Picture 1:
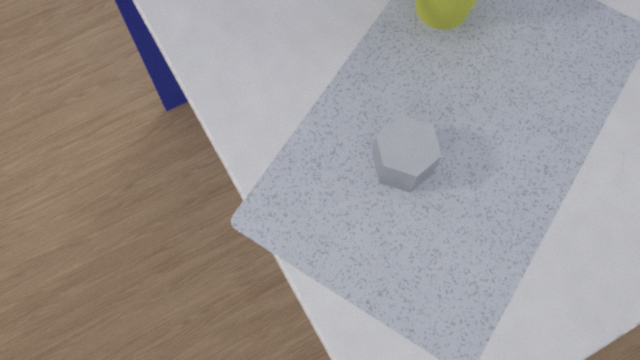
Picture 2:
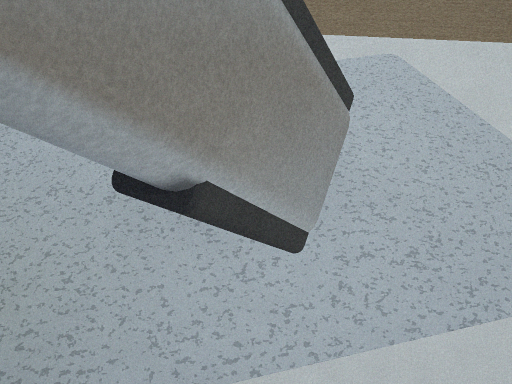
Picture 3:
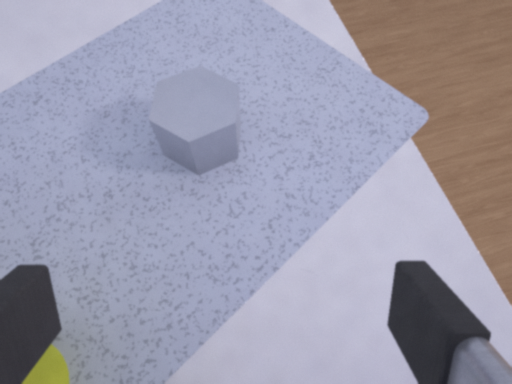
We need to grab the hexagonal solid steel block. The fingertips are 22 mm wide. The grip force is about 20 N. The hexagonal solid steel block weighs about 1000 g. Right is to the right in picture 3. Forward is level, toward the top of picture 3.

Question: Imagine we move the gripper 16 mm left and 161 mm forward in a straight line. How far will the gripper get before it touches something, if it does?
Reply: All the way
